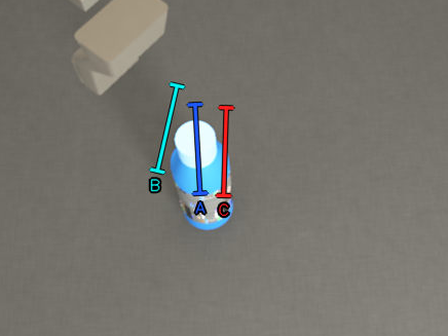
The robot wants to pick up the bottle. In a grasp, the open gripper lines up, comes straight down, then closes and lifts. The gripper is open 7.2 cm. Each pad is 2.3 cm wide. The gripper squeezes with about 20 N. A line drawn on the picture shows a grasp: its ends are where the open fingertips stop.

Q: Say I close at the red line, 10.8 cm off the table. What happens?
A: It slips out as the fingers close.
